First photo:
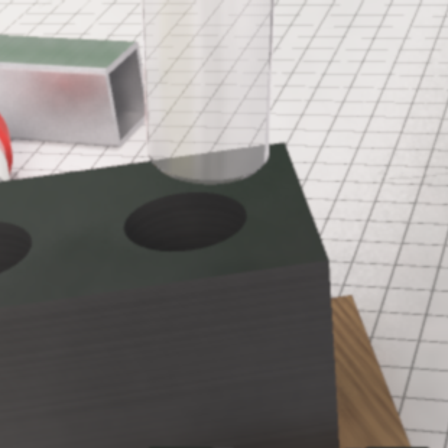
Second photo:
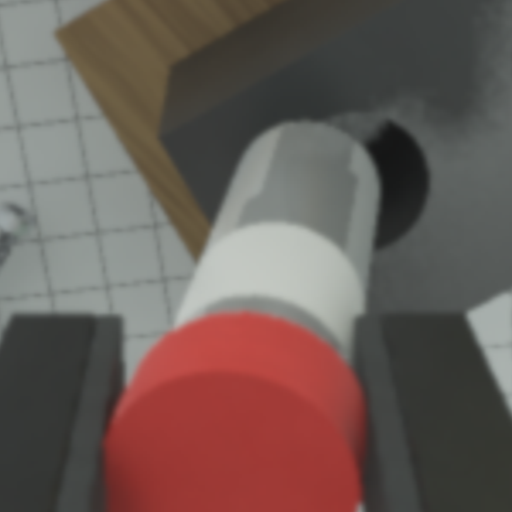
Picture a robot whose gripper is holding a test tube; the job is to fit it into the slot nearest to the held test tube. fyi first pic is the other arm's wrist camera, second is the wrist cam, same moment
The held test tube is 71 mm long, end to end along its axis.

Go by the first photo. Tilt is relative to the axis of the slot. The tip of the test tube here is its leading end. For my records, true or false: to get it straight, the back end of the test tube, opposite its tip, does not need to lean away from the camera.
False

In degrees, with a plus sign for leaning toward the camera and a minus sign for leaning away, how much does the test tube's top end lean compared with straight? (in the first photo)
+3°

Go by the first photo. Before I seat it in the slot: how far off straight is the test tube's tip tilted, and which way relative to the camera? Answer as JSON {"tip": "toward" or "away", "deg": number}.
{"tip": "away", "deg": 3}

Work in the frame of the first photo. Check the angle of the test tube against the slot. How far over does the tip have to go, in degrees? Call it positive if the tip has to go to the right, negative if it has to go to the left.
+7°

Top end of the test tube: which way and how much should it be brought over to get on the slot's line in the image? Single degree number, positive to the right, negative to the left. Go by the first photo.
-7°

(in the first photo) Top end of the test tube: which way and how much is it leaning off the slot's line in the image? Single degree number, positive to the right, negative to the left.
7°

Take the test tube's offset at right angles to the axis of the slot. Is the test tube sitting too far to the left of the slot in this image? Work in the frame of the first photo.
No

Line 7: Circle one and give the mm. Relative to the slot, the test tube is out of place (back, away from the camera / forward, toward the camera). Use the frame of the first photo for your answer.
Forward, toward the camera, 6 mm

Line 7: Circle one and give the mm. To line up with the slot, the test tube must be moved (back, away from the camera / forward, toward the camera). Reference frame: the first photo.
Back, away from the camera, 6 mm

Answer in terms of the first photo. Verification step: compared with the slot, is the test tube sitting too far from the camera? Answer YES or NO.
NO
